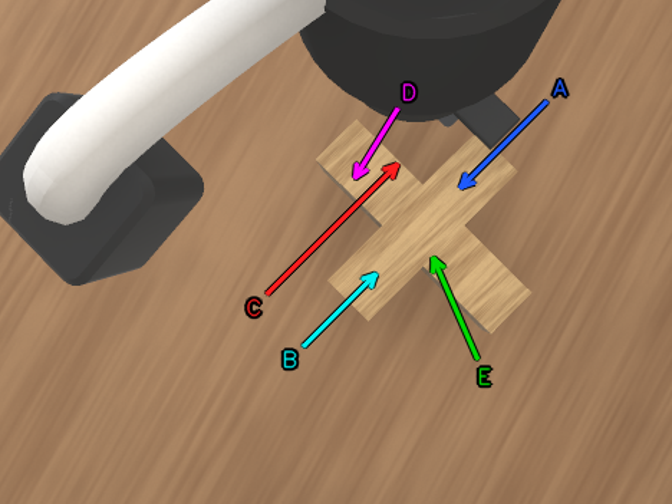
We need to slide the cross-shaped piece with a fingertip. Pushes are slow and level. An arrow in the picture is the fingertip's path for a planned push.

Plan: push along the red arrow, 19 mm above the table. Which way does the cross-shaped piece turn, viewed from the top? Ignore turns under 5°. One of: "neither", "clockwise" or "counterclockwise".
clockwise
